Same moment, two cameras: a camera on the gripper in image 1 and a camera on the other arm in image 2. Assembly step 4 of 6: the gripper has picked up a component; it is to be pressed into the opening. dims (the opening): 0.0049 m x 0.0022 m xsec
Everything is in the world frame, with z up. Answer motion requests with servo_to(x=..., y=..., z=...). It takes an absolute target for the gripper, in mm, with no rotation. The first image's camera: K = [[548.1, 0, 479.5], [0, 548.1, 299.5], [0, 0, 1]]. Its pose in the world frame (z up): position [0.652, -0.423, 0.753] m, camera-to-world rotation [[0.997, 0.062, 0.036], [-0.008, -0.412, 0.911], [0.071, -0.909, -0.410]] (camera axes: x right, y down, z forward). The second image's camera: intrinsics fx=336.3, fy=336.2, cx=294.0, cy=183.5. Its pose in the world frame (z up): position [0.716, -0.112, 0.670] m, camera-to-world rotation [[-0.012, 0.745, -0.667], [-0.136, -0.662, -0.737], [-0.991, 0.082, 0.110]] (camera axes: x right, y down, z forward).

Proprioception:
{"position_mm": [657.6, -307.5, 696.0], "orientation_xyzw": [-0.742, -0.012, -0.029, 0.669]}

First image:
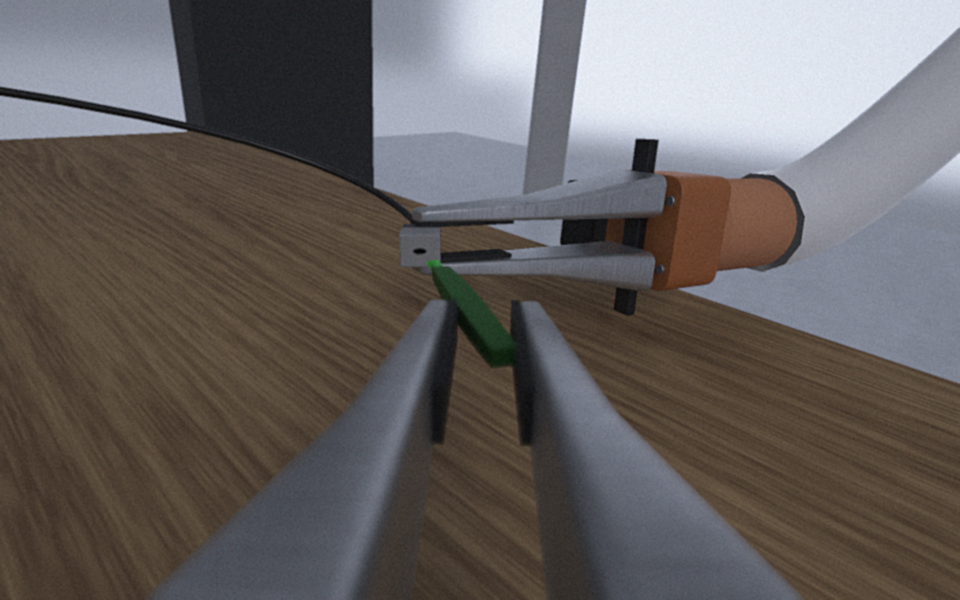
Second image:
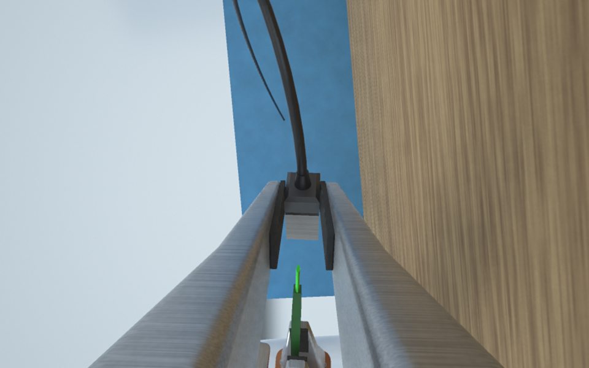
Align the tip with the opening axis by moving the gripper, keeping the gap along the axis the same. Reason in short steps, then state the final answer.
Now at [657.6, -307.5, 696.0]
Move by [-5.2, -0.5, -2.5]
x: 657.6 - 5.2 = 652.4
y: -307.5 - 0.5 = -308.0
z: 696.0 - 2.5 = 693.5
Answer: servo_to(x=652.4, y=-308.0, z=693.5)
